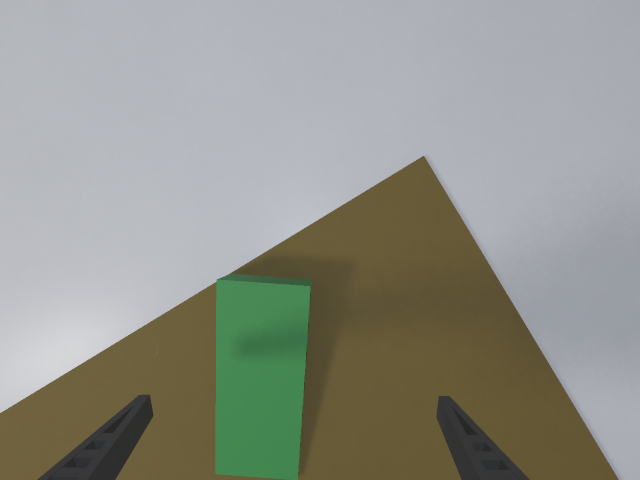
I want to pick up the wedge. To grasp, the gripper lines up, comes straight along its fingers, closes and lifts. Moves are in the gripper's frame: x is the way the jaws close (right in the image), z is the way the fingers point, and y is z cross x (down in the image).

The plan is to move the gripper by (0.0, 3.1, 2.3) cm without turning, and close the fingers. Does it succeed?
No

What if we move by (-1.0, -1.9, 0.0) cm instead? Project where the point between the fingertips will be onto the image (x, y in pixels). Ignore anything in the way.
(264, 360)

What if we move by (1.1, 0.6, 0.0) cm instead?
(325, 419)
